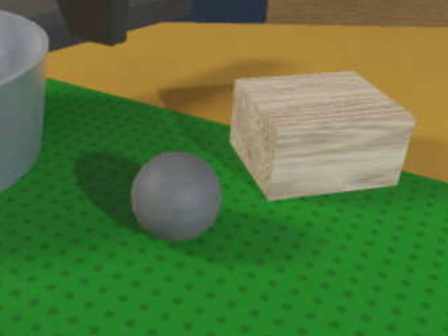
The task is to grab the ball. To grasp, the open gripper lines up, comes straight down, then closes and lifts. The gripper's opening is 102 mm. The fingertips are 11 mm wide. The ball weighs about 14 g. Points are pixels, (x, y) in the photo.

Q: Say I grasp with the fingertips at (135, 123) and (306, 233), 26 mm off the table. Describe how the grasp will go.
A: It slips out of the fingers as they lift.
